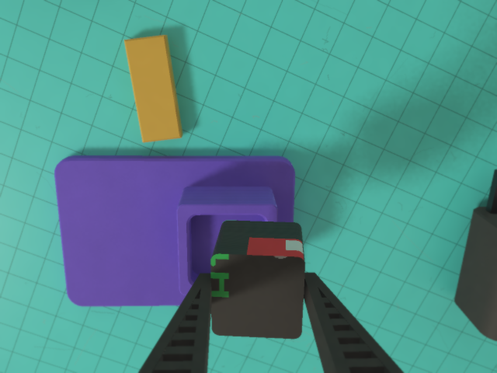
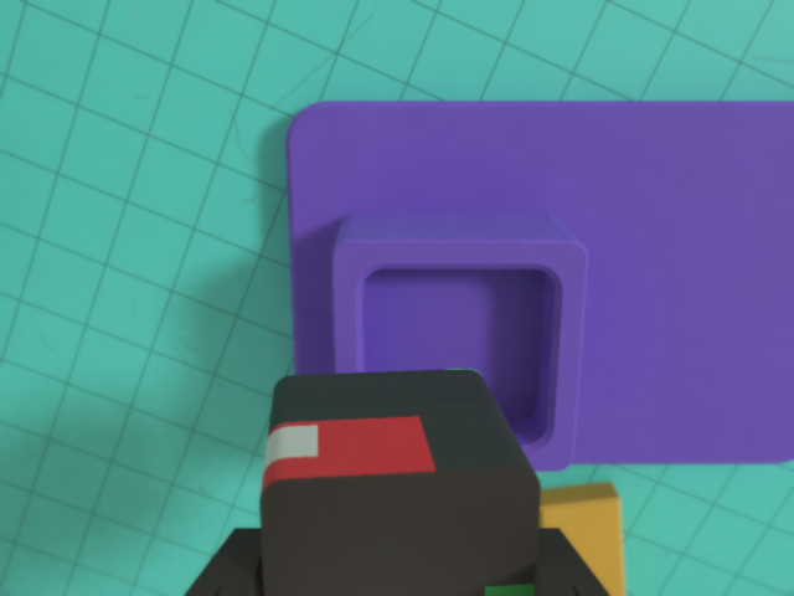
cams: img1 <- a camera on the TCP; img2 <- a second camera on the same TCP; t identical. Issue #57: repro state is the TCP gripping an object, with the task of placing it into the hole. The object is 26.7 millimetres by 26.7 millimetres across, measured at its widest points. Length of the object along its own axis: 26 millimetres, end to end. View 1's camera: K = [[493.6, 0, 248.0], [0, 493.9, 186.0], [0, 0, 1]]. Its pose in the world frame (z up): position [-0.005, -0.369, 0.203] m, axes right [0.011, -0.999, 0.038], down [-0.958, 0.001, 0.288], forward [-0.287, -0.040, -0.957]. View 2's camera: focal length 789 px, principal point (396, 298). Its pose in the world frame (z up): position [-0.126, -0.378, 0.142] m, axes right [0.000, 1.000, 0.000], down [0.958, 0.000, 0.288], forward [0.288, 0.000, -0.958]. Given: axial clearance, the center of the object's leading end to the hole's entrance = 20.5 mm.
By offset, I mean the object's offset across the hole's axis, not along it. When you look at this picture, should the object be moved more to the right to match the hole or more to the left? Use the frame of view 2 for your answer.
right
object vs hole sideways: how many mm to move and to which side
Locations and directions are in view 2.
11.7 mm, right
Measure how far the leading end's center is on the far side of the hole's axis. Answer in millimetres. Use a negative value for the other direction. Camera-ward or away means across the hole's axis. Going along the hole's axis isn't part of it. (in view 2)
5.8
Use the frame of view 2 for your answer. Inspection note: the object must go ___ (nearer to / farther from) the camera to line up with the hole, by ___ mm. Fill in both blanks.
Nearer to, 5.8 mm
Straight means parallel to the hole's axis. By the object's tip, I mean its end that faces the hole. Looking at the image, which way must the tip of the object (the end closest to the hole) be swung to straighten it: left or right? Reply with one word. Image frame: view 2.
right
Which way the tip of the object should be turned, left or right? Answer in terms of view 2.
It should be turned to the right.
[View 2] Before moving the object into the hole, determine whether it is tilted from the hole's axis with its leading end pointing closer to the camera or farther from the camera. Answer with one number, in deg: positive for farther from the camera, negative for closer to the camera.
0
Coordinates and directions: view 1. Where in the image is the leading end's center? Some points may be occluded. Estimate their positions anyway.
(260, 258)
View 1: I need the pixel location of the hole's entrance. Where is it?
(227, 251)
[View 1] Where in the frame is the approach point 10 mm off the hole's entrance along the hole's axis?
(227, 262)
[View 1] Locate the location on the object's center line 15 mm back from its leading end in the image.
(258, 279)
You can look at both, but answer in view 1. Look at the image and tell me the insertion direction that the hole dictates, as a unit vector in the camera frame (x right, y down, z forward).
[-0.04, -0.29, 0.96]
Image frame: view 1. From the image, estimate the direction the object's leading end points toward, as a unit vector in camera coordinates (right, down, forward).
[0.06, -0.30, 0.95]
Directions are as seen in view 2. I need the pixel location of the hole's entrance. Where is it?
(457, 362)
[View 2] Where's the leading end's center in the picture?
(380, 468)
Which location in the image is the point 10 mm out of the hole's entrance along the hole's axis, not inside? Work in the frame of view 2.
(462, 388)
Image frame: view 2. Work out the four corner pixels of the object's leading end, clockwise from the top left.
(272, 375), (485, 367), (479, 552), (281, 564)
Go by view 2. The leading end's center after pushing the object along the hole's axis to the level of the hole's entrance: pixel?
(383, 402)
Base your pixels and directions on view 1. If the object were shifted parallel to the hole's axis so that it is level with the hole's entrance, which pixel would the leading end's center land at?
(257, 234)
